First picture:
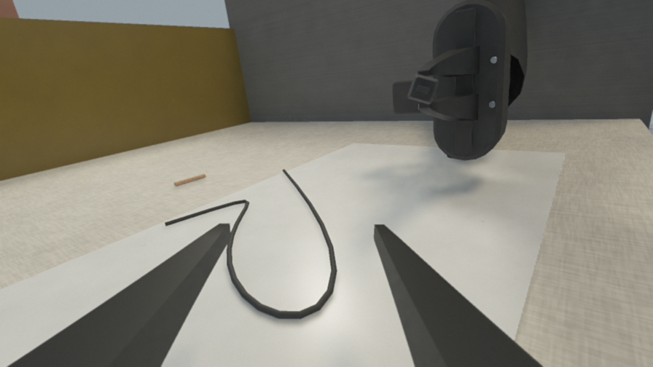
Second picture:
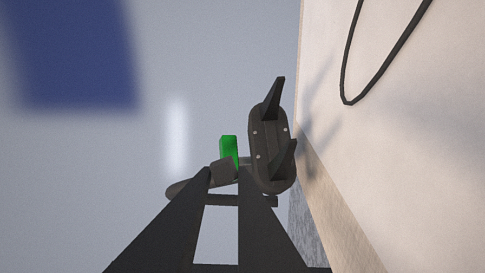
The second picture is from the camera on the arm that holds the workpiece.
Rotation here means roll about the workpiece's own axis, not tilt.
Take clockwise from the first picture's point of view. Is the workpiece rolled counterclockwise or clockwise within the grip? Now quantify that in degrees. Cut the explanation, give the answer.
clockwise, 20.8 degrees
